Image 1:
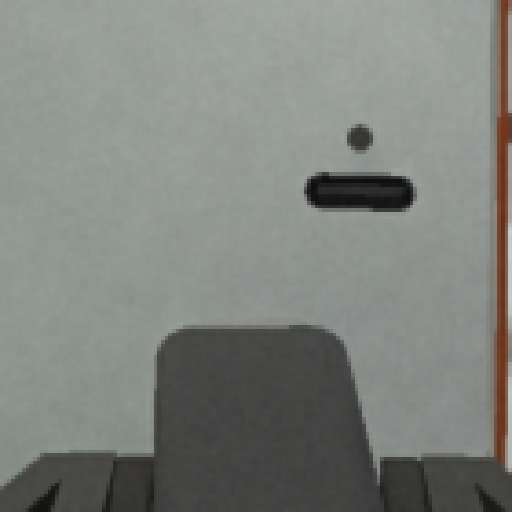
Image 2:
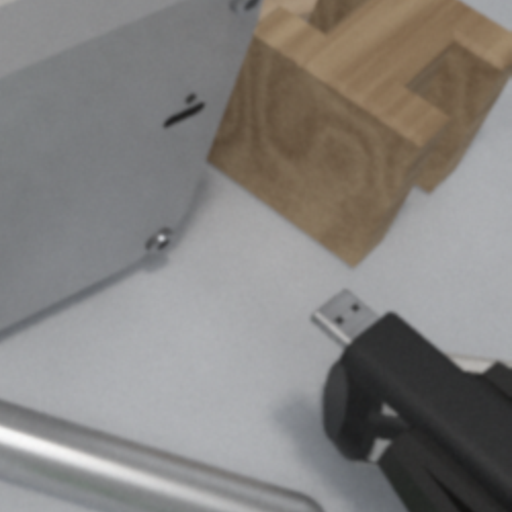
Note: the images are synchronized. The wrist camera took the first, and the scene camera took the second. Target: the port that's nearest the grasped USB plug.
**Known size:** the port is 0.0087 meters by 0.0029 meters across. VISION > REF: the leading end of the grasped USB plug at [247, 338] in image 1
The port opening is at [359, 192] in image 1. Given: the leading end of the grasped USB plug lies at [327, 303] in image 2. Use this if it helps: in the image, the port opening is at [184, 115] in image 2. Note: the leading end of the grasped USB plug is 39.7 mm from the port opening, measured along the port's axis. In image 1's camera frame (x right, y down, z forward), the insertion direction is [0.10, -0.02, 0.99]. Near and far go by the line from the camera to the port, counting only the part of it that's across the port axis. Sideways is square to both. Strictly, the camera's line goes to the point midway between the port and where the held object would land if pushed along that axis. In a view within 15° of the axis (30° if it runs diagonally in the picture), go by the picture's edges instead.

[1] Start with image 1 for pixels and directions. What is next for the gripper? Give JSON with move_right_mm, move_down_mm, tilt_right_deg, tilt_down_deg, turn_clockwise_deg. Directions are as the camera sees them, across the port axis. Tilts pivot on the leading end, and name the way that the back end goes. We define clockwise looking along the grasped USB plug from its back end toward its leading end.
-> {"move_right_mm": 4.7, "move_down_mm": 0.3, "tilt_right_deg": -8, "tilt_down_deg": 1, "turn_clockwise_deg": 0}
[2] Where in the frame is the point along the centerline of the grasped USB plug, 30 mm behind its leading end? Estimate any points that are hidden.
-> [266, 508]
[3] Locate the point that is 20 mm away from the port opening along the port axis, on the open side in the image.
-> [343, 261]
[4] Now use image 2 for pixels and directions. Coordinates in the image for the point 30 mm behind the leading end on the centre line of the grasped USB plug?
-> [495, 448]
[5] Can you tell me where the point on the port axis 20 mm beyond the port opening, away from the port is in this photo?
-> [263, 200]
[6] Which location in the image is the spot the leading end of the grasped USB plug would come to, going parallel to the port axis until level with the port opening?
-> [162, 124]
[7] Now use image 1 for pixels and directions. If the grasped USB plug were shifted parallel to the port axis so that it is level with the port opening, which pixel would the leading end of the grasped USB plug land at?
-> [300, 186]
